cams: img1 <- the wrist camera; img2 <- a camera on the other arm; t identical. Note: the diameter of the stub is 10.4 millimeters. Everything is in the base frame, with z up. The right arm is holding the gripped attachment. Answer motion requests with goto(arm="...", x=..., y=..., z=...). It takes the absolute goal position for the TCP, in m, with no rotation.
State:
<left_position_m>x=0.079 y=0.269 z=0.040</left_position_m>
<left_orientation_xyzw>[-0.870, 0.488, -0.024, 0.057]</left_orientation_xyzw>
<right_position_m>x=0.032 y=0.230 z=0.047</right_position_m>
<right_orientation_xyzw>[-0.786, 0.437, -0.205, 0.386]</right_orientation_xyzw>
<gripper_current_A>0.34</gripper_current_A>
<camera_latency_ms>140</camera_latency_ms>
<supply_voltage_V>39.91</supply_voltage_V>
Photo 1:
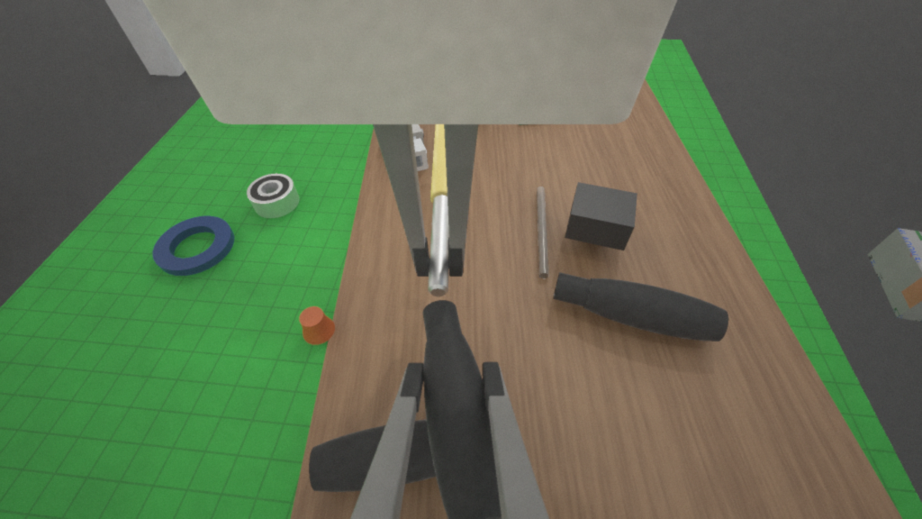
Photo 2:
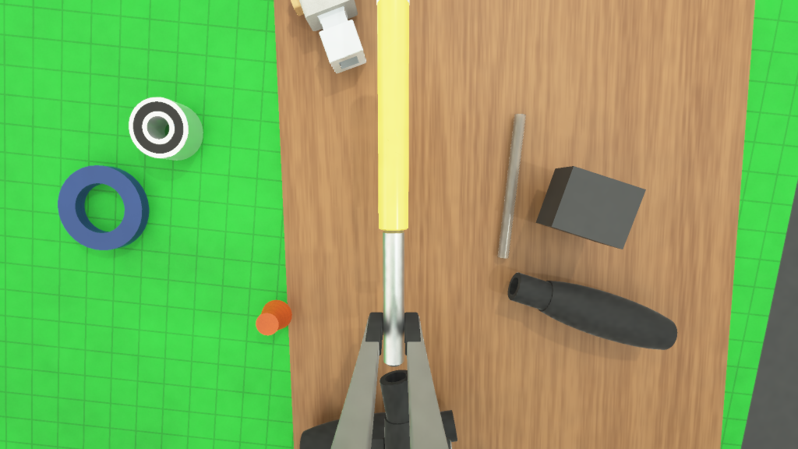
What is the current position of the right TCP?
x=0.032 y=0.230 z=0.047
